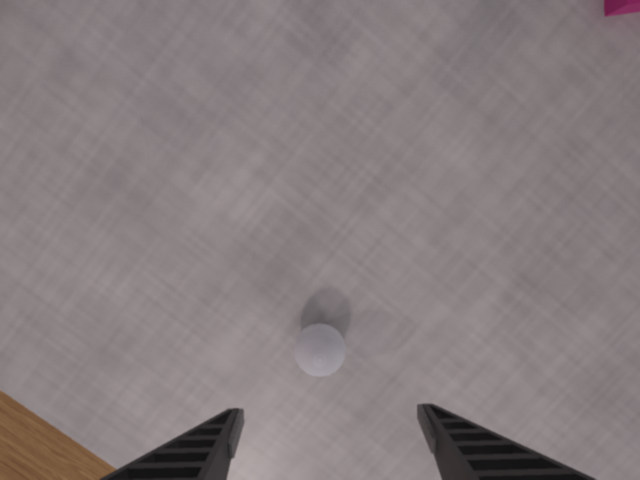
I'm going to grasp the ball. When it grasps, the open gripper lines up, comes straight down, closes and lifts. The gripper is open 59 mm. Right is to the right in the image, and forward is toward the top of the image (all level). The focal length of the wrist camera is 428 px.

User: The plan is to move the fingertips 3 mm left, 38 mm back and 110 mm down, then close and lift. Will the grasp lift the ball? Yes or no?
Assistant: No

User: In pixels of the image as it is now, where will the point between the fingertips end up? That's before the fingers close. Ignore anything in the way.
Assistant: [319, 370]
